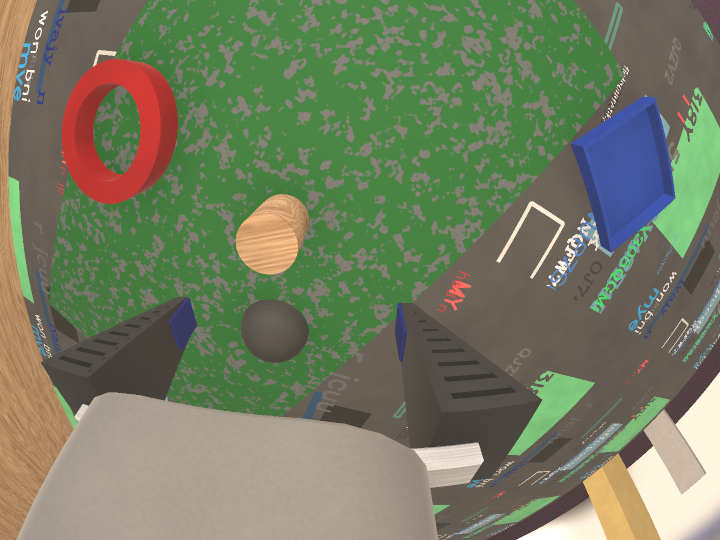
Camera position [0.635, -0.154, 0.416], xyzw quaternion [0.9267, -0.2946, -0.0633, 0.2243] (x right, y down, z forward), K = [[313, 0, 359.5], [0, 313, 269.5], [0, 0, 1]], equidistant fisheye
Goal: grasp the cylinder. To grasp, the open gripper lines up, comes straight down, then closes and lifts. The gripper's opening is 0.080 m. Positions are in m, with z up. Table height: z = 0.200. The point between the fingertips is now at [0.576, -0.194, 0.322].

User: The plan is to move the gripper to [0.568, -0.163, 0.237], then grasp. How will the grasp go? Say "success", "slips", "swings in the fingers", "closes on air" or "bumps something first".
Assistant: slips
